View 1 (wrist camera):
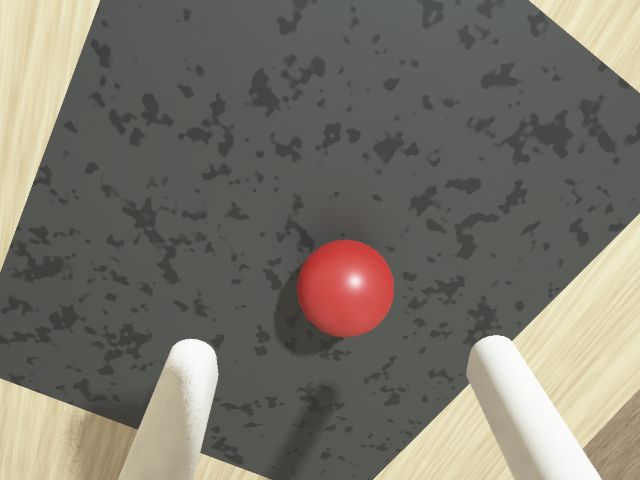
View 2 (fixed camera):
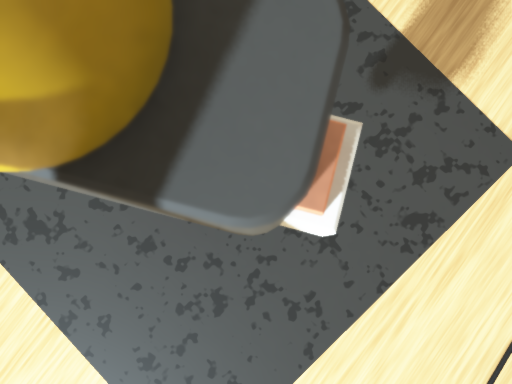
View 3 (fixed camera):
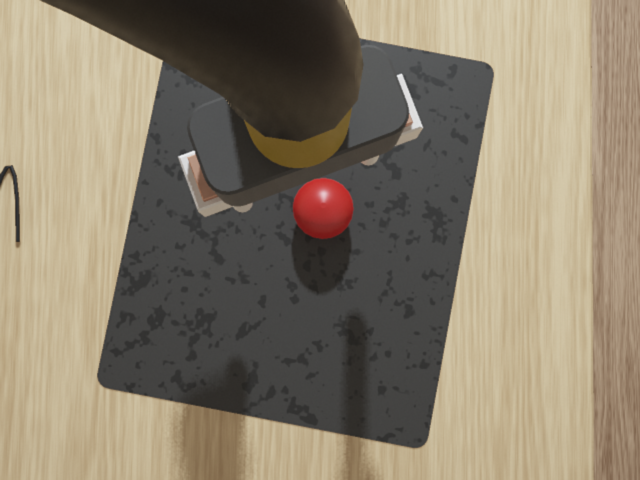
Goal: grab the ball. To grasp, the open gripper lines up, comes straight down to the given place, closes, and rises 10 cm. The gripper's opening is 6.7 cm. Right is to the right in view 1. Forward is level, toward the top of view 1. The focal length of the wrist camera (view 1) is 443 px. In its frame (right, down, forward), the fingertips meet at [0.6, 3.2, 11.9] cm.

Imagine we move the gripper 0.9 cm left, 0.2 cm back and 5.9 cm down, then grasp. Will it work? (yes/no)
no
